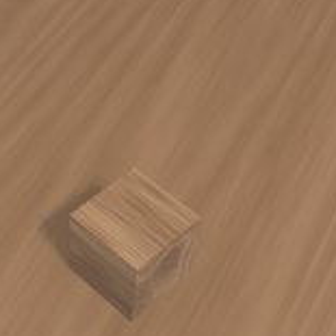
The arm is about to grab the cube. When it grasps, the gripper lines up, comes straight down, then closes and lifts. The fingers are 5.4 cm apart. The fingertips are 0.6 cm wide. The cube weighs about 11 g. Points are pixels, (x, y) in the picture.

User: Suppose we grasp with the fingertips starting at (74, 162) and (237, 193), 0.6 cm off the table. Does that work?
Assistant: No.
